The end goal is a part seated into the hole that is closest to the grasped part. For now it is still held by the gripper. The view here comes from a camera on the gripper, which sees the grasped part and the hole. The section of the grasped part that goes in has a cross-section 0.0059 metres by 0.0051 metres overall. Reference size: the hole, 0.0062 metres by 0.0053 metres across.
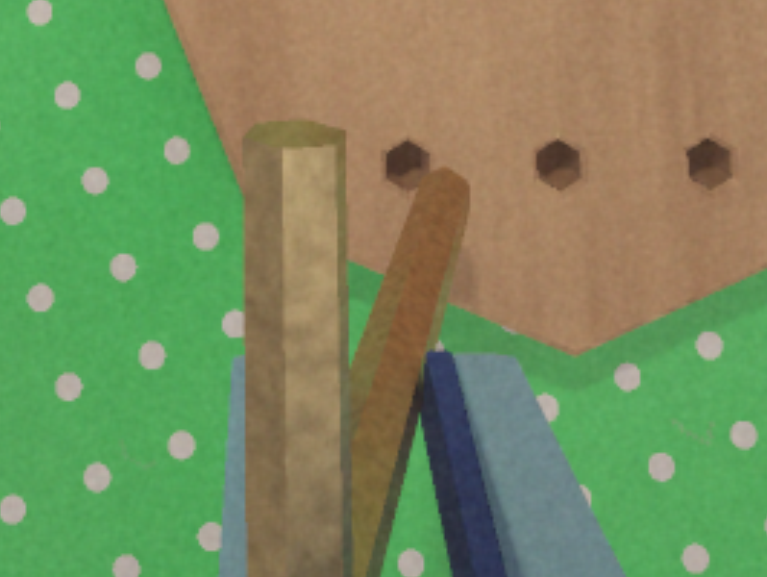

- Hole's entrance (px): (409, 167)
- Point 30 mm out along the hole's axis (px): (465, 260)
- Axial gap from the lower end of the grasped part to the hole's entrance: 14 mm
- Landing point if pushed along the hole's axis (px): (421, 155)
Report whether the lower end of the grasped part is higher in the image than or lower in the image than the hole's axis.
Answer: Higher
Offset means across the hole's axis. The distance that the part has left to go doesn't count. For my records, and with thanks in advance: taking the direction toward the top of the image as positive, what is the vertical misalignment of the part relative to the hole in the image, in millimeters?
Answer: +1 mm
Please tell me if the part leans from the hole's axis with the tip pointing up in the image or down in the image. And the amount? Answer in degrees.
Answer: Up, 1°
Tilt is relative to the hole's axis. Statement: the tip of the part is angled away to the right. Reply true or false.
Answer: true
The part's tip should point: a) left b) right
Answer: a
